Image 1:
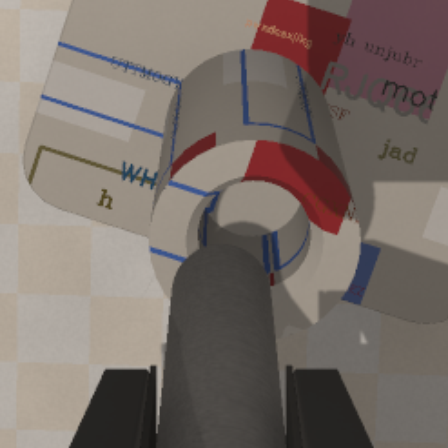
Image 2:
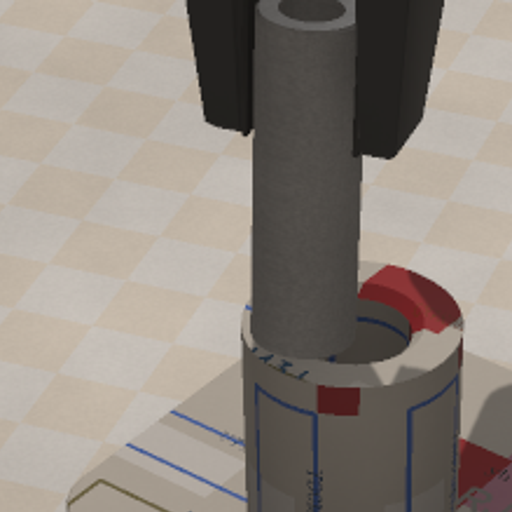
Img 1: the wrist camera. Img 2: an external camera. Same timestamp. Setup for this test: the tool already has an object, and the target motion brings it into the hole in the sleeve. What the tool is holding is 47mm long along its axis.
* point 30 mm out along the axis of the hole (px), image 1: [263, 397]

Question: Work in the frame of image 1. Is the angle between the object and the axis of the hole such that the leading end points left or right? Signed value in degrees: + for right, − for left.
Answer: -0.4
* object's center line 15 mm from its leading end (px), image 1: [221, 358]

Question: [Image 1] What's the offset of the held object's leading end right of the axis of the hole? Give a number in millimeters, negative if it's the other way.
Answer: -5.1

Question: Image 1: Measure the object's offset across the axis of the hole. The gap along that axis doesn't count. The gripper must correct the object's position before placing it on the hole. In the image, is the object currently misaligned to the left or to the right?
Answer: To the left
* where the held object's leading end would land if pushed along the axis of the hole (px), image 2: [303, 342]

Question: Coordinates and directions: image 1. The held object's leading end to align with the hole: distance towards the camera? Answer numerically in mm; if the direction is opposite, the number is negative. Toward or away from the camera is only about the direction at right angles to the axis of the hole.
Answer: 6.9

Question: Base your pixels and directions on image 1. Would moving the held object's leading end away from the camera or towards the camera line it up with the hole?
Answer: towards
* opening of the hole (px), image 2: [352, 322]
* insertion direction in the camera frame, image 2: [-0.03, 0.71, 0.70]
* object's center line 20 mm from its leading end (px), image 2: [306, 201]
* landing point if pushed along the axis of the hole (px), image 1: [221, 286]
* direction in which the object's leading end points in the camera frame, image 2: [-0.06, 0.77, 0.63]
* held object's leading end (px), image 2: [303, 332]
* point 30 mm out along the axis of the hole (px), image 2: [352, 133]
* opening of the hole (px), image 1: [254, 241]
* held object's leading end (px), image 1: [221, 293]

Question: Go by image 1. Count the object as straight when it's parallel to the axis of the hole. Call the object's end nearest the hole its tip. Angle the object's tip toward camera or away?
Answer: toward

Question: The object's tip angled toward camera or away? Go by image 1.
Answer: away

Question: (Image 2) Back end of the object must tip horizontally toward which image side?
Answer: Left

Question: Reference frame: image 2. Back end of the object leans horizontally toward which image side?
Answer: Right
